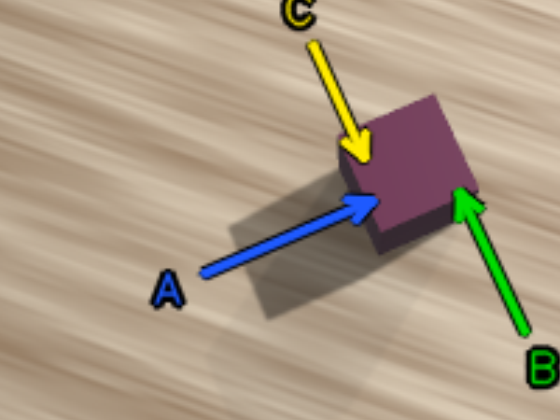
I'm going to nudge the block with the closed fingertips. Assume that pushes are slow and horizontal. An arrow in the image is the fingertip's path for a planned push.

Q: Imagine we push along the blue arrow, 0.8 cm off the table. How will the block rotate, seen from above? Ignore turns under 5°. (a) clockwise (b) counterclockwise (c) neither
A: c
